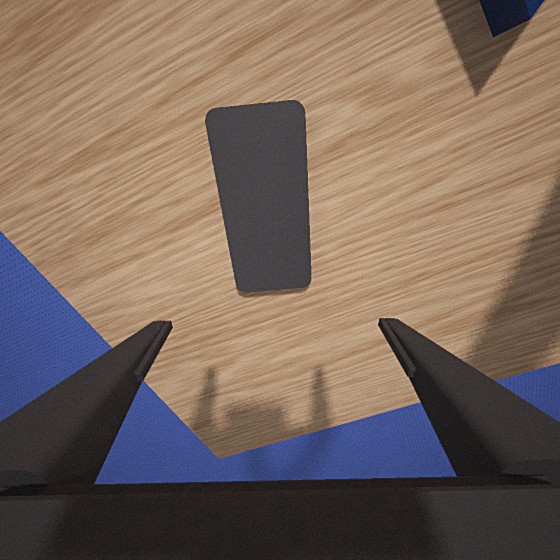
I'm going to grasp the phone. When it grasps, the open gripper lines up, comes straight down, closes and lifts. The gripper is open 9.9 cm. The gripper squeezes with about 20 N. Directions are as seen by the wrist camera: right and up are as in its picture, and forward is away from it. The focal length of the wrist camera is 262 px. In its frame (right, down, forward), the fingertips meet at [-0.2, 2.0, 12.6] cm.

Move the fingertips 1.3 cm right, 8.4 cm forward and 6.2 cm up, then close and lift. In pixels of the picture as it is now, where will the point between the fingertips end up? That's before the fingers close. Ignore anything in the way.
[294, 227]

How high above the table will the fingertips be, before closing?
0.5 cm

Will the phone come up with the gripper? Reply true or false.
false

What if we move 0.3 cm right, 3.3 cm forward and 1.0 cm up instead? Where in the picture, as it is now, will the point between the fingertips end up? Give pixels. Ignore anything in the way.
[281, 297]

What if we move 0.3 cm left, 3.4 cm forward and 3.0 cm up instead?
[272, 264]

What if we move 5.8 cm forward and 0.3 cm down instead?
[277, 312]

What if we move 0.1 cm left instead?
[273, 322]
